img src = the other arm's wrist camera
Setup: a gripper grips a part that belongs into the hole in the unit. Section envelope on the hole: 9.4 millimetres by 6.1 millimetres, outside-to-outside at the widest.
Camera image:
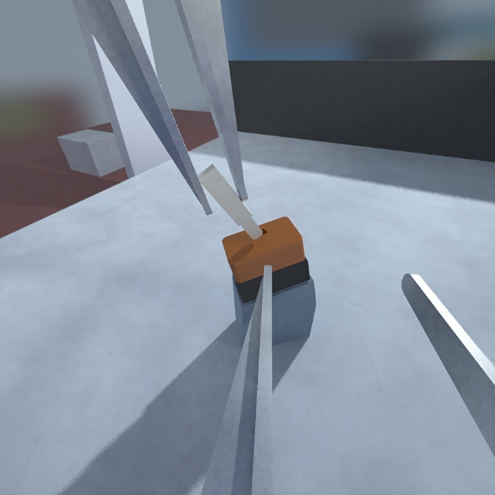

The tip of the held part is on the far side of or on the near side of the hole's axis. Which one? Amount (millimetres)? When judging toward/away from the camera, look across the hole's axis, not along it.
6.3 mm to the near side
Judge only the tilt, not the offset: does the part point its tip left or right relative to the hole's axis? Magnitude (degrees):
20 deg right
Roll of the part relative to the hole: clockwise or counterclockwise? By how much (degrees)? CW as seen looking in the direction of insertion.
Hard to tell from this view: probably between 12 deg clockwise and 20 deg counterclockwise. I'd look again from closer, or from another side.
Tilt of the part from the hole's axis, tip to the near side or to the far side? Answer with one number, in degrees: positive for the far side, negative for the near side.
1
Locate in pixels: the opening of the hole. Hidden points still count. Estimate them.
(260, 232)
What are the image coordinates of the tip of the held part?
(258, 235)
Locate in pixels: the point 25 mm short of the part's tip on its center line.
(236, 209)
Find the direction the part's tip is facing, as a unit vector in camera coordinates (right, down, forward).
[0.54, 0.60, 0.59]
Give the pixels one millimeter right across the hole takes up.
1.5
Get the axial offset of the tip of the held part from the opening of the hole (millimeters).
2.3
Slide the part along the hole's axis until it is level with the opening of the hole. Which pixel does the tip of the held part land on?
(259, 238)
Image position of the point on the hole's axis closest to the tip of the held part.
(259, 229)
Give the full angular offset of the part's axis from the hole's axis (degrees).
20
